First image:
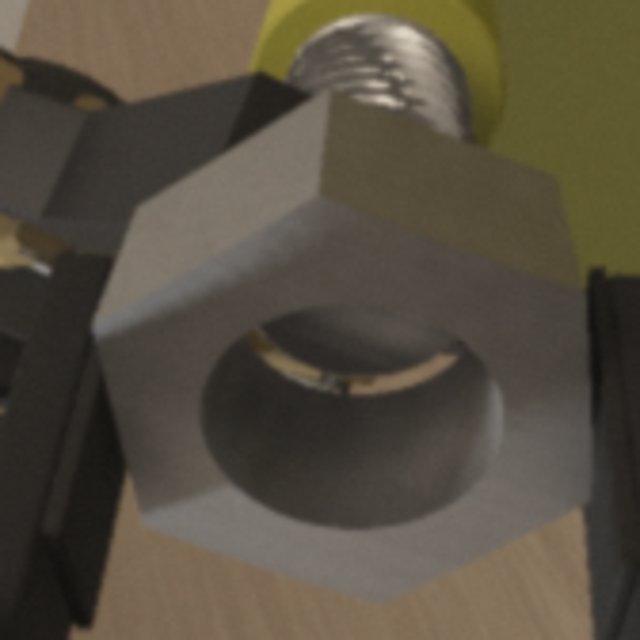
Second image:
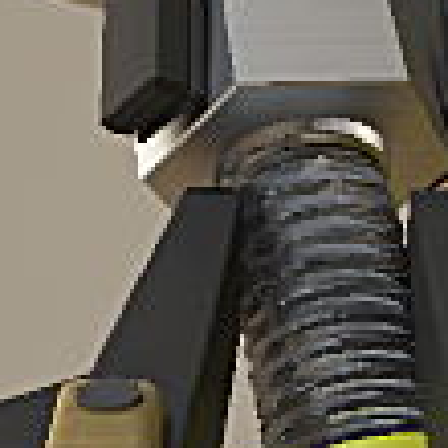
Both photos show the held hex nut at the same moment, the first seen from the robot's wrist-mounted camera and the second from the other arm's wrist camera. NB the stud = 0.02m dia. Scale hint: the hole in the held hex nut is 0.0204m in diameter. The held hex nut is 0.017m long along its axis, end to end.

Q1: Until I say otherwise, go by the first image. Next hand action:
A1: It's lined up and straight, so push it straight on.
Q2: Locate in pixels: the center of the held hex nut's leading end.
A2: [358, 293]
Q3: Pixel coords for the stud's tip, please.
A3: [358, 289]
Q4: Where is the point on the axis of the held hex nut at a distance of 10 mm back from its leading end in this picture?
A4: [354, 366]
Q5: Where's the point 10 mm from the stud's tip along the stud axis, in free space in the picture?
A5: [351, 362]
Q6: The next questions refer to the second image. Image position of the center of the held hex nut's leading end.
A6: [302, 173]
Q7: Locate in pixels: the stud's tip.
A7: [302, 177]
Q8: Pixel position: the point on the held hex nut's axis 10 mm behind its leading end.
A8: [289, 104]
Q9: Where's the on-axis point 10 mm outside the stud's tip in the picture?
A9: [289, 108]
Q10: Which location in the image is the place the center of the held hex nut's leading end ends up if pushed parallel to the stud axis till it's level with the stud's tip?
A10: [303, 177]
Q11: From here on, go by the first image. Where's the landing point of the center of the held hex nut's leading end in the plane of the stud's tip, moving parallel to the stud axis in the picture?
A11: [358, 289]
